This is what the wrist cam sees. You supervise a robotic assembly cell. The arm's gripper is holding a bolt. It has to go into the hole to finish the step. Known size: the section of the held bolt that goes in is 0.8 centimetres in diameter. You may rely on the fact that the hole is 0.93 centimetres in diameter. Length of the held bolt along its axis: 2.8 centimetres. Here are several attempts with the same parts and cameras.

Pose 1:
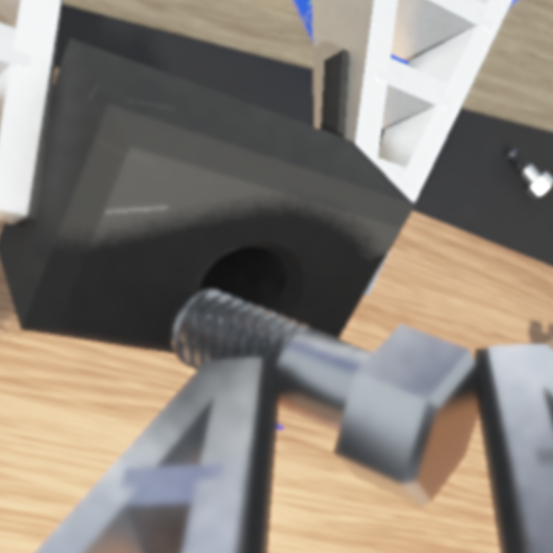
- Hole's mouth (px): (248,293)
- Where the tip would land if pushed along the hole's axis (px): (189,311)

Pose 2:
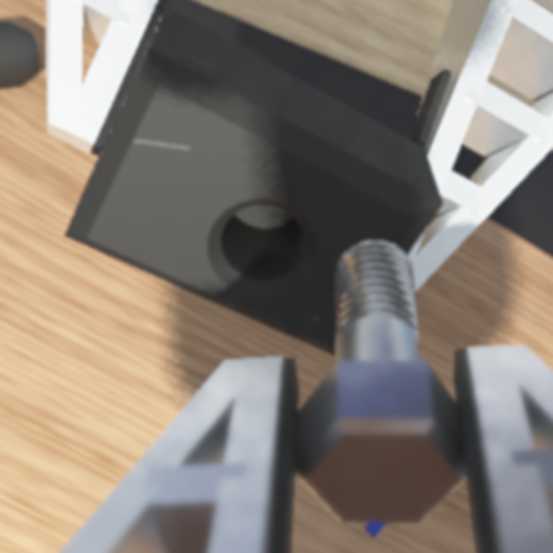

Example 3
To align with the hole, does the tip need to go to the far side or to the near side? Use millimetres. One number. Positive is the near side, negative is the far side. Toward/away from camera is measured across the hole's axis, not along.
-0.9
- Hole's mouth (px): (262,249)
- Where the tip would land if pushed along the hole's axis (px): (368,236)

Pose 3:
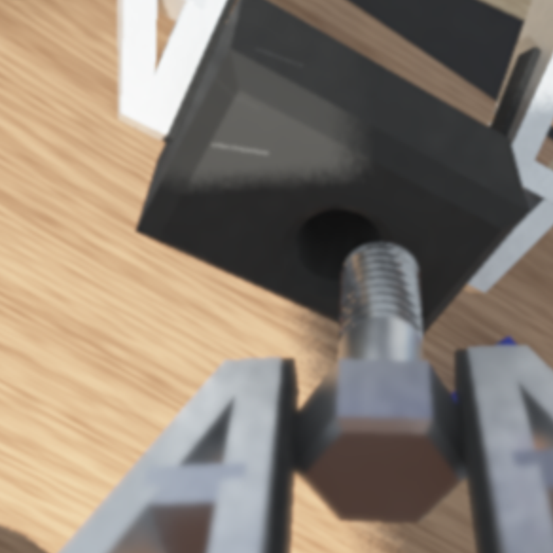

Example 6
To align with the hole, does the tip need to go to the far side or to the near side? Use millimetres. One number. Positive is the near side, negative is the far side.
-0.3
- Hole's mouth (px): (338,253)
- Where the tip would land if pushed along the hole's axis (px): (379,251)

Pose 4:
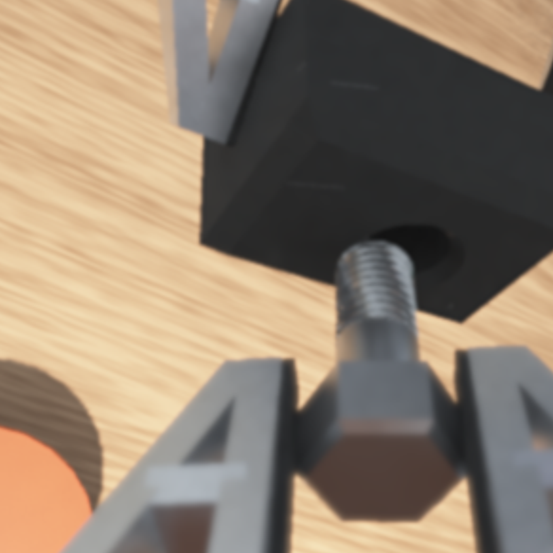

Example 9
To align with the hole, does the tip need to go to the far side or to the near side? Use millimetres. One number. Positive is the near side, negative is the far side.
-1.9
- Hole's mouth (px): (407,260)
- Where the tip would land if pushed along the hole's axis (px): (372,253)

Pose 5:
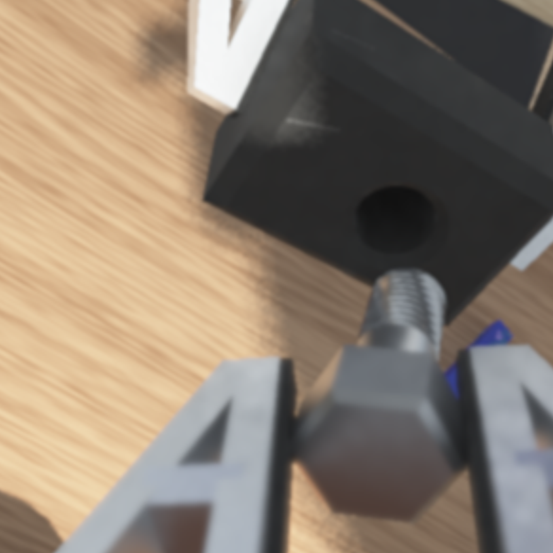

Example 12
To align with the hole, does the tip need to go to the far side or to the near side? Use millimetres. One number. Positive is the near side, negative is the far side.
1.4
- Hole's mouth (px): (395,228)
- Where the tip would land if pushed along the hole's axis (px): (402,237)

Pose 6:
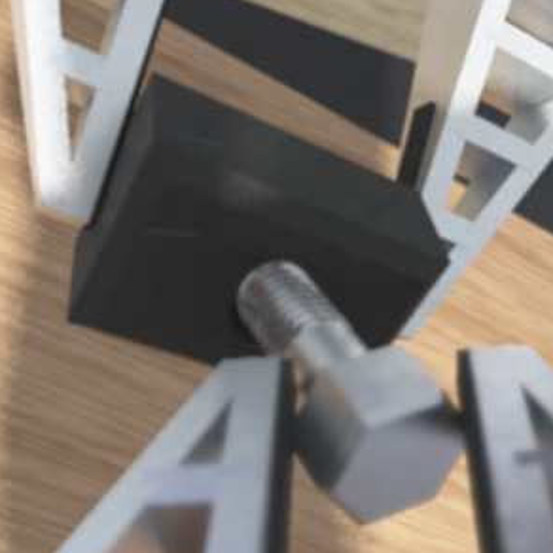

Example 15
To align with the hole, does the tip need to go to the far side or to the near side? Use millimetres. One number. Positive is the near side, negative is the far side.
-5.5
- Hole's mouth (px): (274,322)
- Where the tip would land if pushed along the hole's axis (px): (269,280)

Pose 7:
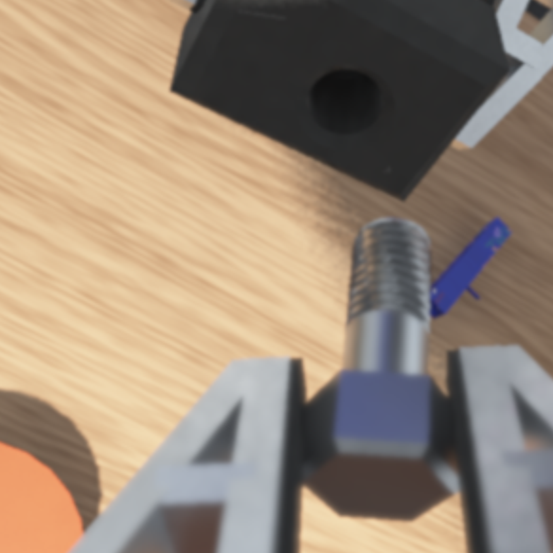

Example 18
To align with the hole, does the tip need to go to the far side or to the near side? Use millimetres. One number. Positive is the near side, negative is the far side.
-2.6
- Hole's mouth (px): (345,109)
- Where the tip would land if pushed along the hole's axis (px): (382,88)

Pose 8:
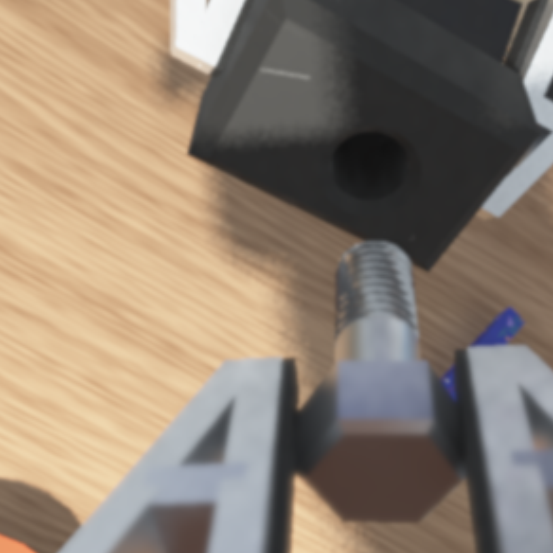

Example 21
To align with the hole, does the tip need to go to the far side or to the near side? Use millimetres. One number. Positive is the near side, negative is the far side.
0.0
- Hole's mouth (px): (369,173)
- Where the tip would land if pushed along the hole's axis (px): (369,173)
